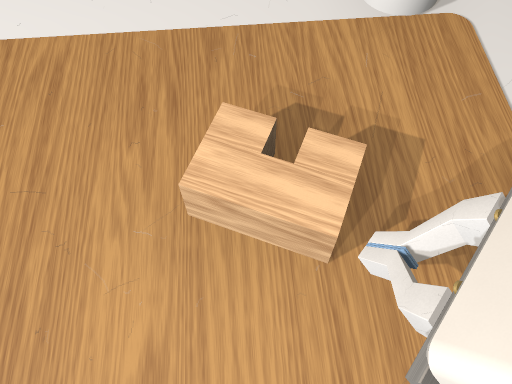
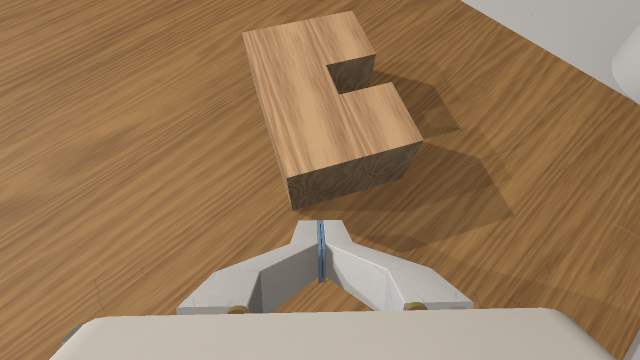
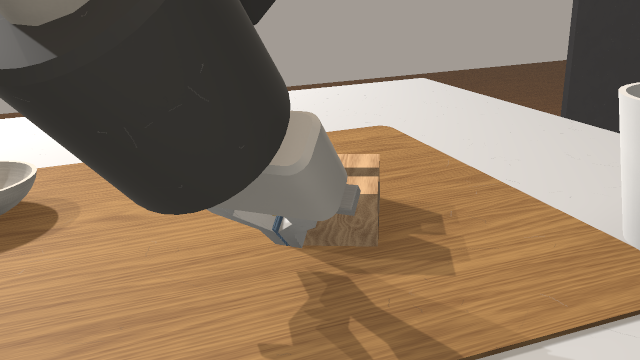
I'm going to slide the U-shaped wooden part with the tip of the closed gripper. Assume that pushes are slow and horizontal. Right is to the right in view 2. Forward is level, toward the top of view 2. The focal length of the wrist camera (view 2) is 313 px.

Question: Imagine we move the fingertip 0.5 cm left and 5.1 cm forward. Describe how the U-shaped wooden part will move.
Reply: It slides, and turns clockwise by about 15° (seen from above).

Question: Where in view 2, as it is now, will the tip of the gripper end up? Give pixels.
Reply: (309, 124)

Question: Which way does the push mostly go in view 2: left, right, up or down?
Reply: up

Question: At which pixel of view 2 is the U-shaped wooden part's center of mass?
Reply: (320, 107)

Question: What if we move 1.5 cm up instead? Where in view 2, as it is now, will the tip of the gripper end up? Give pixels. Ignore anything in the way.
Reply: (321, 222)
